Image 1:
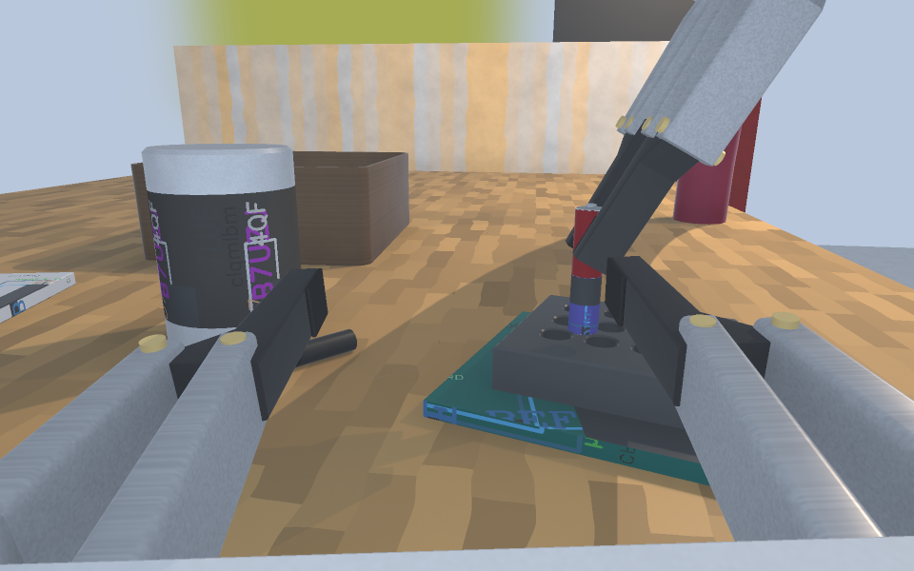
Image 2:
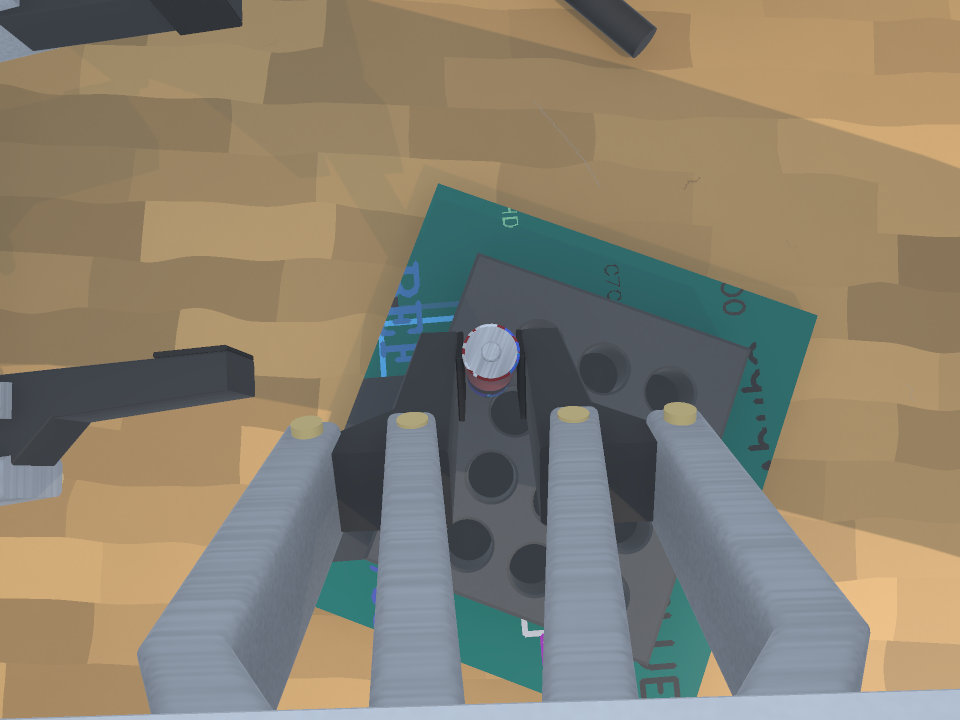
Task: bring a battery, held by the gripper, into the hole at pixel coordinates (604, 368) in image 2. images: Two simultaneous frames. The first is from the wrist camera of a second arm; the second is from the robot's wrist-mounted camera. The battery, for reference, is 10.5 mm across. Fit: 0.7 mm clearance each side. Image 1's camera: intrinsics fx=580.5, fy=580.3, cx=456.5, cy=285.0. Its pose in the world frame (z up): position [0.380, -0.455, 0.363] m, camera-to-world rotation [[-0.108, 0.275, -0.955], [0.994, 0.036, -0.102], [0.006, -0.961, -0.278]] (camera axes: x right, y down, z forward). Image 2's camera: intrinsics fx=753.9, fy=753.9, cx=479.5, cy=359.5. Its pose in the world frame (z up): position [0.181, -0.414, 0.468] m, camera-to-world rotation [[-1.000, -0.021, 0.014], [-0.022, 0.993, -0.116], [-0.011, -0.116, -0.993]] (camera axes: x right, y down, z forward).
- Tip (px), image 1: (582, 330)
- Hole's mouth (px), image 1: (567, 320)
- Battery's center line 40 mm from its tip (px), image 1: (590, 219)
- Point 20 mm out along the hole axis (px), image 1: (570, 272)
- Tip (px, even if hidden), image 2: (489, 375)
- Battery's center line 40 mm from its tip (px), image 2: (490, 354)
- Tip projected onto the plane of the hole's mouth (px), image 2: (489, 378)
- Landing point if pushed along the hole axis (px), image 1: (581, 346)

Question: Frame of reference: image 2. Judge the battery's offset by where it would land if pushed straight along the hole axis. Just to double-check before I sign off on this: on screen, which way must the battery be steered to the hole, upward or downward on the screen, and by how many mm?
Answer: Upward, 2 mm

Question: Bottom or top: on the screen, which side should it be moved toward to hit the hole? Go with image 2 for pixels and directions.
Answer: top

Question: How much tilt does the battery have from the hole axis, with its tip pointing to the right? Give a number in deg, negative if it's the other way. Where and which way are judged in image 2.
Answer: 0
